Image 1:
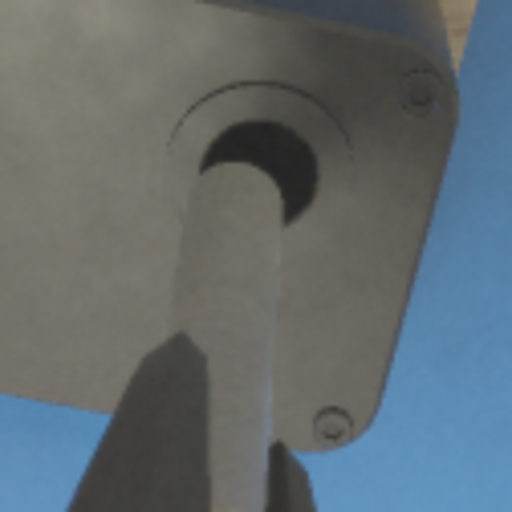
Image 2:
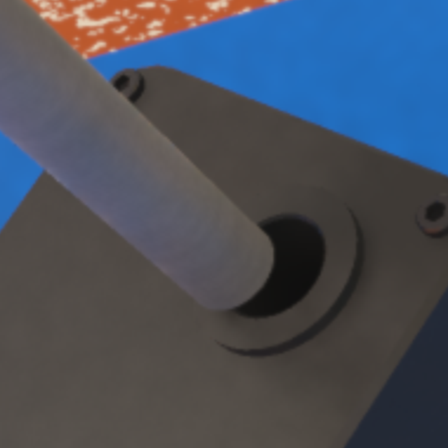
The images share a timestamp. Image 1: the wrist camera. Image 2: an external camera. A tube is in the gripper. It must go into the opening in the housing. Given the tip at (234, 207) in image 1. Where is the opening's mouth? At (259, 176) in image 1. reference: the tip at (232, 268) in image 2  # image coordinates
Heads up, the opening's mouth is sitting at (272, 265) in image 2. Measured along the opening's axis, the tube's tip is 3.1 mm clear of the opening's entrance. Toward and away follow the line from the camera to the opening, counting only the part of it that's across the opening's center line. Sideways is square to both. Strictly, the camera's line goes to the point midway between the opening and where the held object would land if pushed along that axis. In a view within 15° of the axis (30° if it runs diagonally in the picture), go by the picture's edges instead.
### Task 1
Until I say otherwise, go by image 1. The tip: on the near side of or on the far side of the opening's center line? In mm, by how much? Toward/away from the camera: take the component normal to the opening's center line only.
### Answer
far side, 2.8 mm

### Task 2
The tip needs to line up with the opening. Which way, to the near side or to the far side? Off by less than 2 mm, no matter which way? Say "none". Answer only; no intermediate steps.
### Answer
near side

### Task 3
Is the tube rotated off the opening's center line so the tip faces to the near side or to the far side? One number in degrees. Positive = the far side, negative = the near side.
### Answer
0

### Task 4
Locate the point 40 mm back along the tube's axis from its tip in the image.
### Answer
(216, 365)

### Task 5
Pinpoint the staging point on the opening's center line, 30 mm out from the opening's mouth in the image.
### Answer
(249, 284)

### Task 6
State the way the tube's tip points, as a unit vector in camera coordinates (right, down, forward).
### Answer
[0.00, -0.48, 0.88]

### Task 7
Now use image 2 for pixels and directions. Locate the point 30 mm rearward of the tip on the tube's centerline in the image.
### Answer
(78, 127)

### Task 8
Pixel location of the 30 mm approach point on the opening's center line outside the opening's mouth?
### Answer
(126, 125)

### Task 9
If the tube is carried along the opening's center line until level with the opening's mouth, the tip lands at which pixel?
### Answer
(245, 281)

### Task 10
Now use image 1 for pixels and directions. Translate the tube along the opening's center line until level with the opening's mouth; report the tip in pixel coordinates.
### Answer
(236, 197)
